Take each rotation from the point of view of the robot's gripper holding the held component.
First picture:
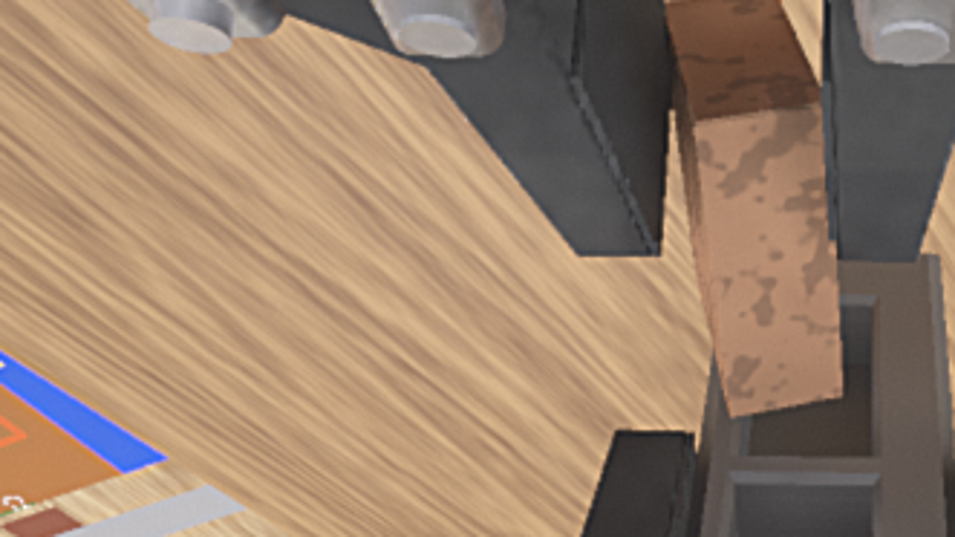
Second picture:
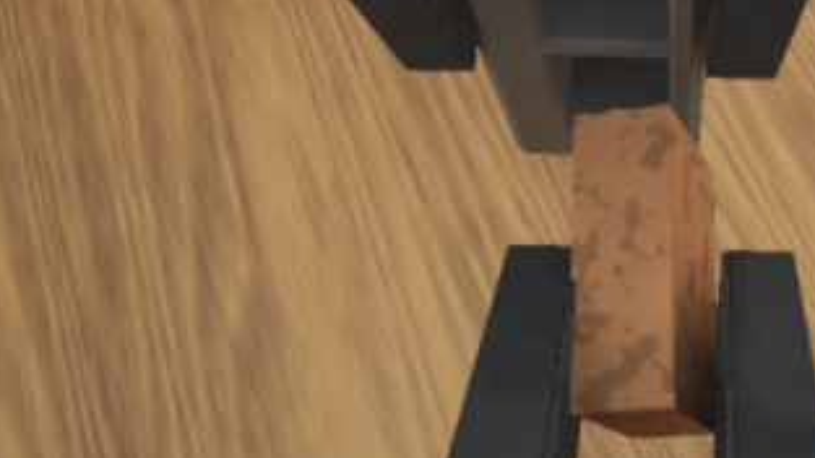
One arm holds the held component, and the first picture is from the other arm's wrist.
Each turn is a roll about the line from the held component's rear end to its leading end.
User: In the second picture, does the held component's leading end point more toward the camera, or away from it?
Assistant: Away
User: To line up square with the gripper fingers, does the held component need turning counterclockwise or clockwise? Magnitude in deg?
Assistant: 15° clockwise
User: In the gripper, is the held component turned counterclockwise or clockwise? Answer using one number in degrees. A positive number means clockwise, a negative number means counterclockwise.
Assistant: -15
